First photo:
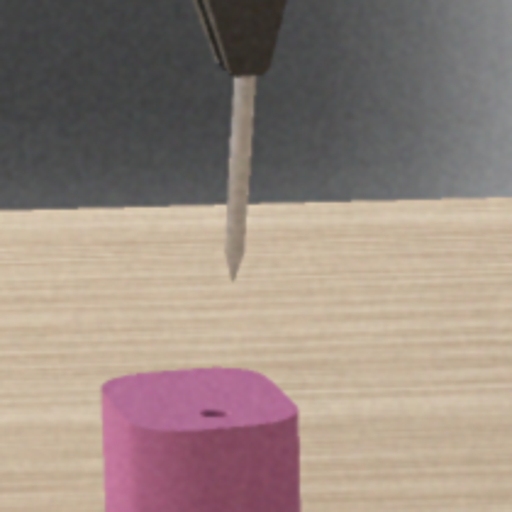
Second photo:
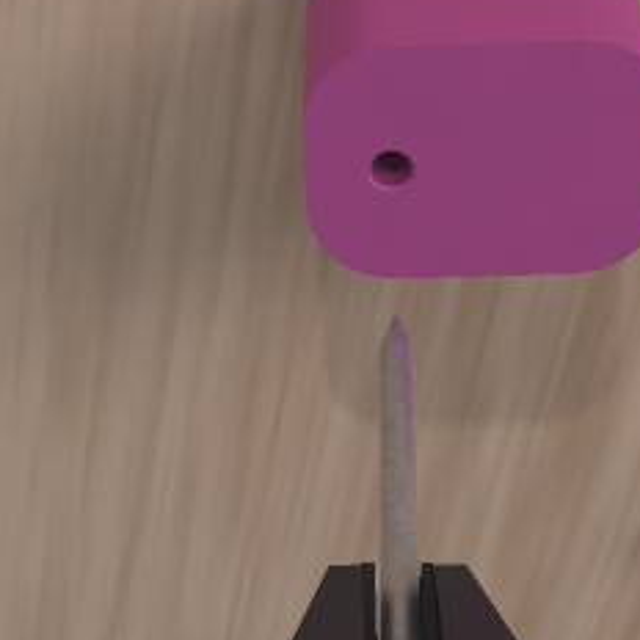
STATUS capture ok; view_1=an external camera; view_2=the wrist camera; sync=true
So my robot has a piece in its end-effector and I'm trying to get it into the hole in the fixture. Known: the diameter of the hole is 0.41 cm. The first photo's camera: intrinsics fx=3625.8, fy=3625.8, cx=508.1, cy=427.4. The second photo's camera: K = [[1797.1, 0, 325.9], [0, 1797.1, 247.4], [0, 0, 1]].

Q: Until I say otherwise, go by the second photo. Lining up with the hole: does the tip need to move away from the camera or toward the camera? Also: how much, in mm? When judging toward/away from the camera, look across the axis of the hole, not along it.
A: toward, 3.3 mm
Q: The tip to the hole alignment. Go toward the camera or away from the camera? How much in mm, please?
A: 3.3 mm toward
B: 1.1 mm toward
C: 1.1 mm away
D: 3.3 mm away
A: A
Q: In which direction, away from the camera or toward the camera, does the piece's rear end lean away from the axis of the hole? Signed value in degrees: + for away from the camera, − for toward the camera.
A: 5
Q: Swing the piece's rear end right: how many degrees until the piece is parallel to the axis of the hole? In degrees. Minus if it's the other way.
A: 1
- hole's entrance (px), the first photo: [215, 413]
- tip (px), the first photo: [232, 281]
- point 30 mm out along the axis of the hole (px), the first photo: [210, 221]
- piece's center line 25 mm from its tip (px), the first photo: [242, 119]
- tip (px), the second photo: [396, 317]
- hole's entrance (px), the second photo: [390, 170]
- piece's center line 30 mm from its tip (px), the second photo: [399, 567]
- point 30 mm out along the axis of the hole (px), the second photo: [398, 351]
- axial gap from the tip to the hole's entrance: 20.5 mm
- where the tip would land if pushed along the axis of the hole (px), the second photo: [391, 198]
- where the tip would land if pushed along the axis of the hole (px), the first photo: [235, 411]
